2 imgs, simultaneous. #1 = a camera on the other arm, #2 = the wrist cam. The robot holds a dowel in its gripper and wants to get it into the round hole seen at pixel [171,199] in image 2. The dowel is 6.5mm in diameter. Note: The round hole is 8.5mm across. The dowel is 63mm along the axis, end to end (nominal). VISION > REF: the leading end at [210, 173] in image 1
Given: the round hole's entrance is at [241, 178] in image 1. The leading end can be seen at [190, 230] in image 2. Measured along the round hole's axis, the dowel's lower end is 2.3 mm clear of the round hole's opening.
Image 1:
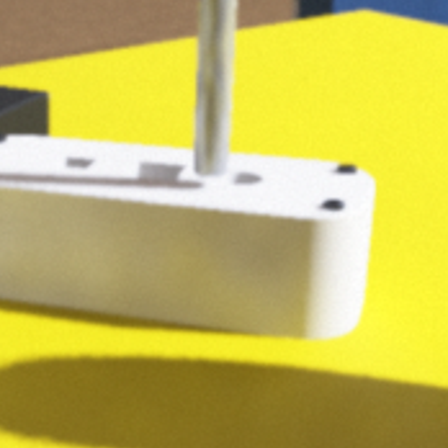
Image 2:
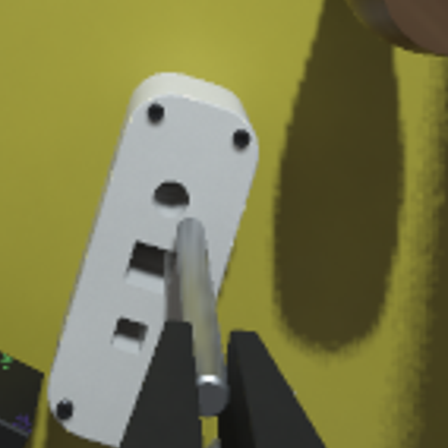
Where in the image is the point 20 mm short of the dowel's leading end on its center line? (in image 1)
[214, 67]

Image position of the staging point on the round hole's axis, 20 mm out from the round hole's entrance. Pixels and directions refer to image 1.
[246, 74]

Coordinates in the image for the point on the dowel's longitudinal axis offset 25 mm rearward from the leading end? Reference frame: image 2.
[195, 281]

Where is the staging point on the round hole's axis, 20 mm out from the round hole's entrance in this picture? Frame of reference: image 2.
[173, 234]

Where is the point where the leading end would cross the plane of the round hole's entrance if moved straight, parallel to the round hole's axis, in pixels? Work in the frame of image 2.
[189, 226]

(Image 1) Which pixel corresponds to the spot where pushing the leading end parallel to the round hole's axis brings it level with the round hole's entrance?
[209, 185]

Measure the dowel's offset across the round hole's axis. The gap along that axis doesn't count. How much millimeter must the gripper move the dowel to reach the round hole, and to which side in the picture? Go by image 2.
3.8 mm to the left

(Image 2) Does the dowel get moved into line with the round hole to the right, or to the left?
left

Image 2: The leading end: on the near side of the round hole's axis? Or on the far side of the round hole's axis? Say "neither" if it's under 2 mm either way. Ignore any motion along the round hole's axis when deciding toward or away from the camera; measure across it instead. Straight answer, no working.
Far side

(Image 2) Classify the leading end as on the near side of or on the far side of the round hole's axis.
Far side

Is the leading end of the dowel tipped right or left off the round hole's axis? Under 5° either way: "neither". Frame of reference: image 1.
neither
